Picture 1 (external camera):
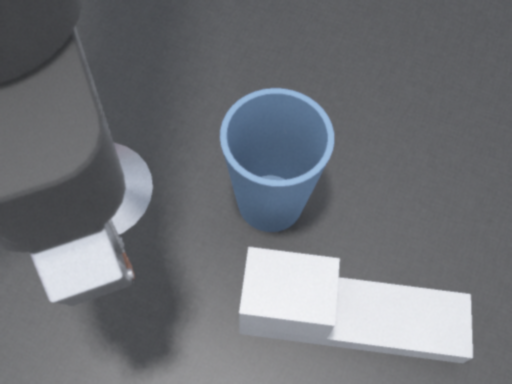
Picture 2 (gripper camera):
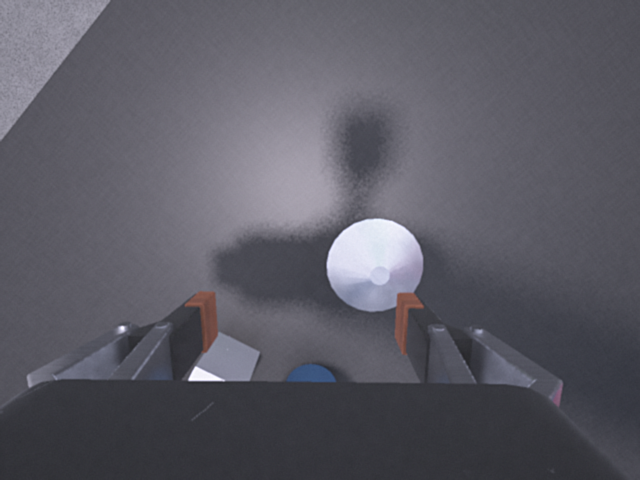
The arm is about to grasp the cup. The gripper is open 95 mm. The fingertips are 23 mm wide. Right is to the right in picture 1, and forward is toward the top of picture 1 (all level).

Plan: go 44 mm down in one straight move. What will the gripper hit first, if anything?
Nothing
